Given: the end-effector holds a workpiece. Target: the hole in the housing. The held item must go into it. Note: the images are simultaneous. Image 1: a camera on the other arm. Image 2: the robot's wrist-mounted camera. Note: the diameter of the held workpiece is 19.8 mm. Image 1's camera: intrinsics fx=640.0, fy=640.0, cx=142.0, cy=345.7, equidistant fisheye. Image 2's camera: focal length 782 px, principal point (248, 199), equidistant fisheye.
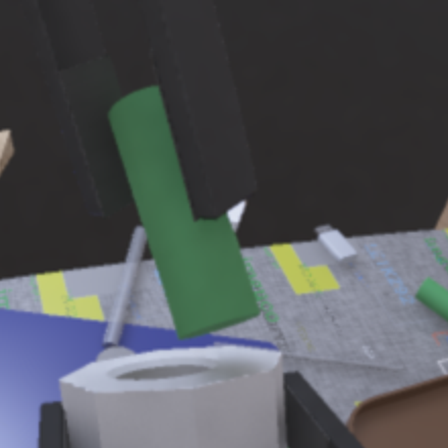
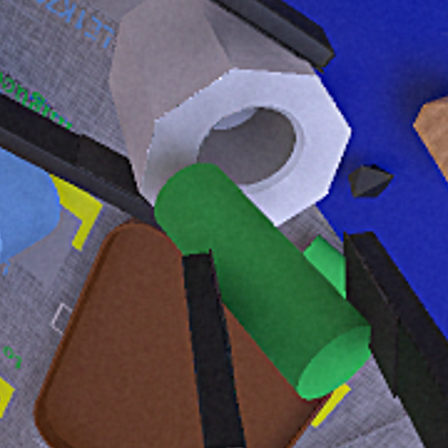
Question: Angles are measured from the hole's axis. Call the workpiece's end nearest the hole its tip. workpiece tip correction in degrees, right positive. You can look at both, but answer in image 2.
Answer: 16
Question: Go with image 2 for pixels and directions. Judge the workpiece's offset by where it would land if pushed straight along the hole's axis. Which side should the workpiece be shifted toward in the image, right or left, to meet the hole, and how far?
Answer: Right, 18 mm
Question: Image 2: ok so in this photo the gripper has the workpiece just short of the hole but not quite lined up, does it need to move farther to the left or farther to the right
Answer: farther to the right
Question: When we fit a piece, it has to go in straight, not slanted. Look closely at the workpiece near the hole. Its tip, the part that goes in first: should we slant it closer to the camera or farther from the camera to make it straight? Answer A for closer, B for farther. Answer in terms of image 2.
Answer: B
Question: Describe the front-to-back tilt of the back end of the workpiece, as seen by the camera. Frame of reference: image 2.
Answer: Leaning away from the camera
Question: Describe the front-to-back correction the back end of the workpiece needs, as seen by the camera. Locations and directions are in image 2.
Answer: Leaning toward the camera
